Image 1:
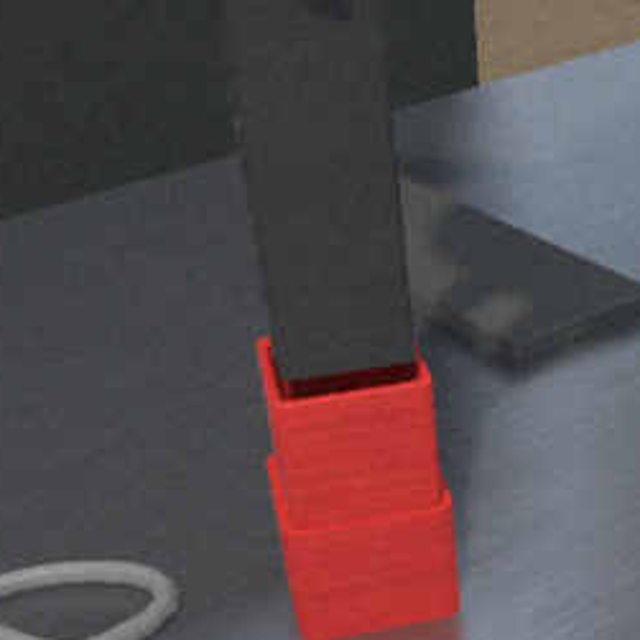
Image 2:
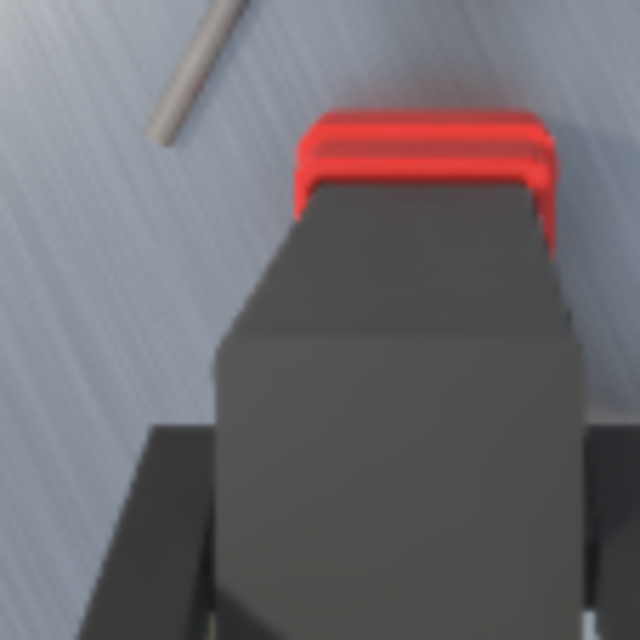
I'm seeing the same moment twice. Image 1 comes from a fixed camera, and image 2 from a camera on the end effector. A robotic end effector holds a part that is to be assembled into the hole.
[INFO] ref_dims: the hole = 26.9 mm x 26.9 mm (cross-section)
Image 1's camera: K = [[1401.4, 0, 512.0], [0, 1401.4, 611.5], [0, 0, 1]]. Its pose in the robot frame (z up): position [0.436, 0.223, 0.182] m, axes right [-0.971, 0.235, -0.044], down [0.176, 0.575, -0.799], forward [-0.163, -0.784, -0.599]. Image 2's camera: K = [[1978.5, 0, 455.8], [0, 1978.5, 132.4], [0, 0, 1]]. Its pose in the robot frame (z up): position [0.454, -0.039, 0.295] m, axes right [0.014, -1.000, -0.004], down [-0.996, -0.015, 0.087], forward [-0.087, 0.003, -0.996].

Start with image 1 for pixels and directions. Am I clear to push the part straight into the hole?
Yes. It's lined up and straight, so guide it straight in.

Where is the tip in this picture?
(339, 342)

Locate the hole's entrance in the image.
(341, 359)

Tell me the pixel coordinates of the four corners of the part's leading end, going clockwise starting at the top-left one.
(265, 325), (392, 306), (417, 360), (280, 382)

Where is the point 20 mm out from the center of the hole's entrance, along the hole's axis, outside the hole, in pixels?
(328, 264)

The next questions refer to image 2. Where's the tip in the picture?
(422, 293)

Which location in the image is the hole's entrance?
(422, 287)

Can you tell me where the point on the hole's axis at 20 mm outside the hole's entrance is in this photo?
(418, 317)

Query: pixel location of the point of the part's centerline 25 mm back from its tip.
(418, 332)

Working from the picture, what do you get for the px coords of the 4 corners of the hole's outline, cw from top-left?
(311, 178), (532, 178), (531, 396), (313, 395)

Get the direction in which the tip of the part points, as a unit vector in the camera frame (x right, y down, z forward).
[0.00, -0.09, 1.00]

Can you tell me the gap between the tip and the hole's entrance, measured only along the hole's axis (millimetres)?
4

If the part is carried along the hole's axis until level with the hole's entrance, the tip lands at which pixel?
(423, 288)

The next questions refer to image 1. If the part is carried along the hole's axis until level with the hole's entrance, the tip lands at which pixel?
(341, 359)
